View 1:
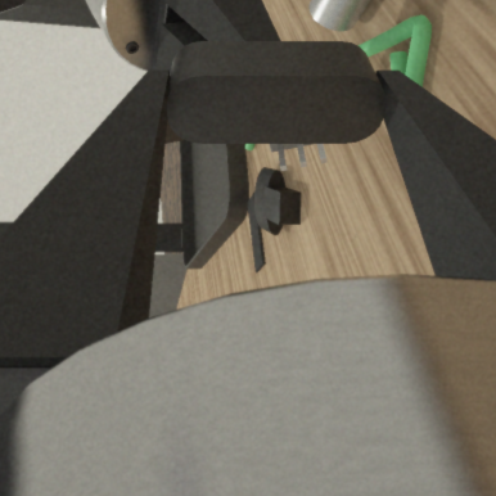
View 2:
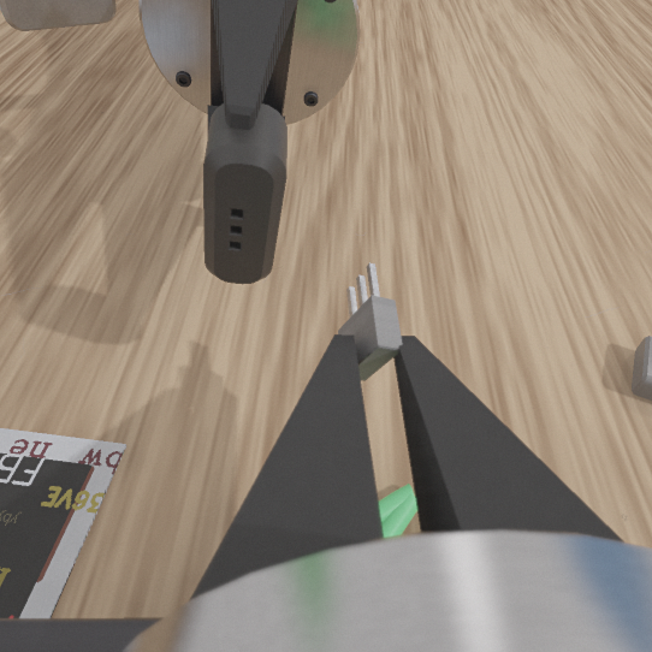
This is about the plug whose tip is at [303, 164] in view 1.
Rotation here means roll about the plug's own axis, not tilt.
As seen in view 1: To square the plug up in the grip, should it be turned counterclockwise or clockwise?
Clockwise
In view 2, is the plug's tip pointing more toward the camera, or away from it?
Away
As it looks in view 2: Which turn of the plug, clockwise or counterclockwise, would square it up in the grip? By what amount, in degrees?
Counterclockwise, 24.5°
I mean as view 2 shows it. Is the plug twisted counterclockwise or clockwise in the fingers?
Clockwise
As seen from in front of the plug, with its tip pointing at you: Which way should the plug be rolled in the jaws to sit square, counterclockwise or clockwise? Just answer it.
Clockwise
